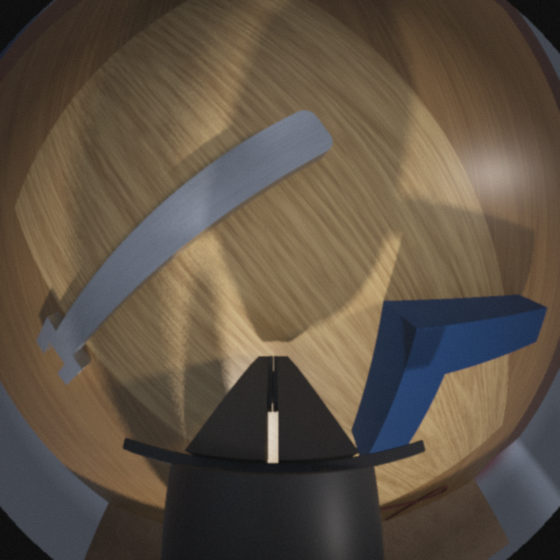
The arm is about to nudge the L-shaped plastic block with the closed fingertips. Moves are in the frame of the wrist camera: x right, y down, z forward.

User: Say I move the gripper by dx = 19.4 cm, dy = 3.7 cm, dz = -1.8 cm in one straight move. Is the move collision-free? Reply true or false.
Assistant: false

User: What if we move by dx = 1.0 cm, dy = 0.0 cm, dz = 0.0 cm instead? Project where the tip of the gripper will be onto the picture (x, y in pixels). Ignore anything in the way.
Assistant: (293, 358)
